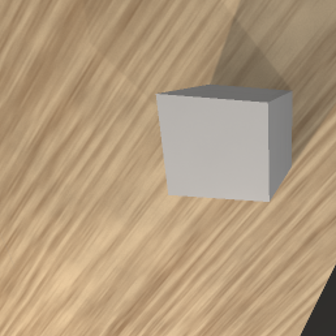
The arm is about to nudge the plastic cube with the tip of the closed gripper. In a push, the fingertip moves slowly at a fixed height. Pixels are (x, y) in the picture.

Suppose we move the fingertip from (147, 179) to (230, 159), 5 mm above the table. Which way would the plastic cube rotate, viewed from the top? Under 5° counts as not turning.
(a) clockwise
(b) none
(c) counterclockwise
c
